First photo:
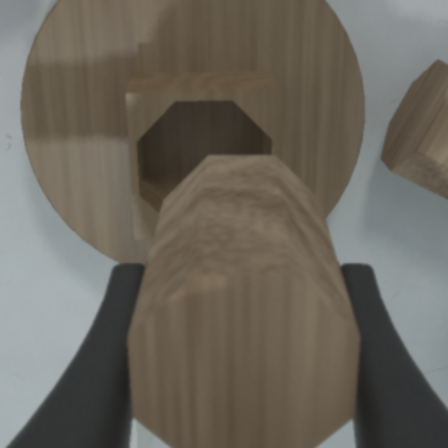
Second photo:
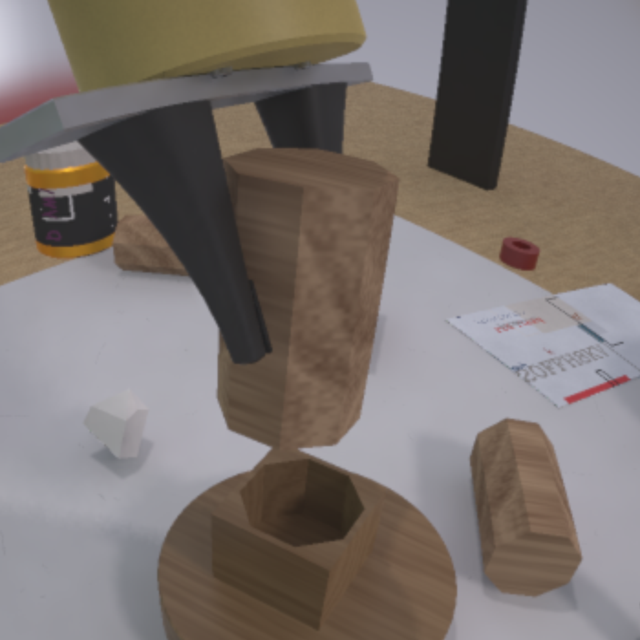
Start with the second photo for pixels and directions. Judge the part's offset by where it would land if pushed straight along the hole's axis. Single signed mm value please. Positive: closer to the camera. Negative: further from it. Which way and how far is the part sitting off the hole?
5

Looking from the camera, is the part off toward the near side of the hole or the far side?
Near side

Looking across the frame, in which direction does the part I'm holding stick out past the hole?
To the left.

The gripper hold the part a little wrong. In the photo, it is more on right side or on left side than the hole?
Left side

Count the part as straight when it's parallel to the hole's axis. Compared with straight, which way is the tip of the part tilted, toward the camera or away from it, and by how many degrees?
Toward the camera, 3°

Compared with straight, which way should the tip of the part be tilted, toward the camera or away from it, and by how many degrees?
Away from the camera, 3°

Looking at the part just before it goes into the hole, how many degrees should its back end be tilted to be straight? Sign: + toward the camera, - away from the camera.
+3°
